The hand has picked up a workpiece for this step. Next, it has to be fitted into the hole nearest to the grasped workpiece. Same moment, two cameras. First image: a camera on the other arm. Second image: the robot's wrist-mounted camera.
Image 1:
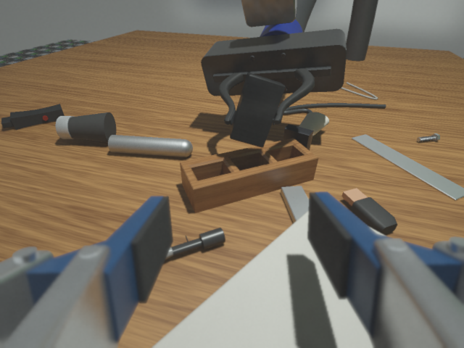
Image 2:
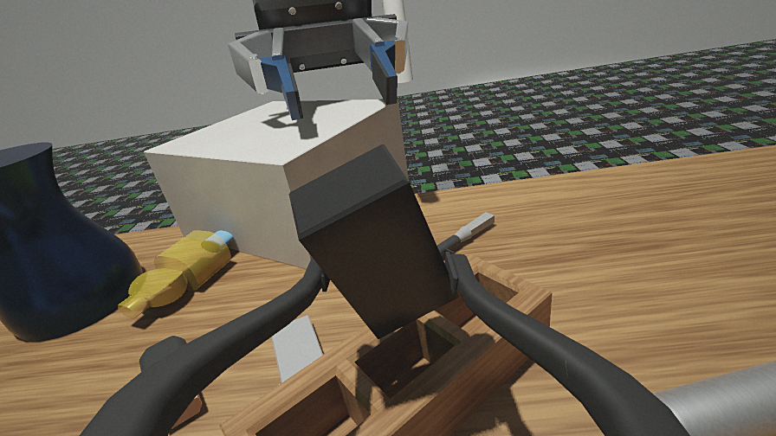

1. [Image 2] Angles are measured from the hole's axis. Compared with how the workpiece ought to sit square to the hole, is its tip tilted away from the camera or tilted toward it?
Away from the camera
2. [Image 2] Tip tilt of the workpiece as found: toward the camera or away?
As found, the tip is tilted 14° away from the camera.
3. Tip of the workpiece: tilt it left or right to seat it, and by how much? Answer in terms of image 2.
Left by 13°
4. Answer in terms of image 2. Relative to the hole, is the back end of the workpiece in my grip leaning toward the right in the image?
No
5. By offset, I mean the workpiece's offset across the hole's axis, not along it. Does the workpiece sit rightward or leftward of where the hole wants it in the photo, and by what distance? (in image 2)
Rightward, 5.2 mm
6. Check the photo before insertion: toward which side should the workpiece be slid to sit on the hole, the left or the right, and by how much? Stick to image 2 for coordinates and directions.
The left, 5.2 mm
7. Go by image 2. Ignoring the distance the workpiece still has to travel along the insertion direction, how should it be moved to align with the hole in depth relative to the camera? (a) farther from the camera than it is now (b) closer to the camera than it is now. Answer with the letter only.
b
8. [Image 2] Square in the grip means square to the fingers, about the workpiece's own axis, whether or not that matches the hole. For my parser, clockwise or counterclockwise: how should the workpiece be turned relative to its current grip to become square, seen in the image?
clockwise
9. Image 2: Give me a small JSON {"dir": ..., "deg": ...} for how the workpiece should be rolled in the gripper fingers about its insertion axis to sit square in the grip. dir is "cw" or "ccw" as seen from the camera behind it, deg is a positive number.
{"dir": "cw", "deg": 20}
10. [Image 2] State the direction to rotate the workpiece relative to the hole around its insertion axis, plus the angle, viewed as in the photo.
counterclockwise, 24°
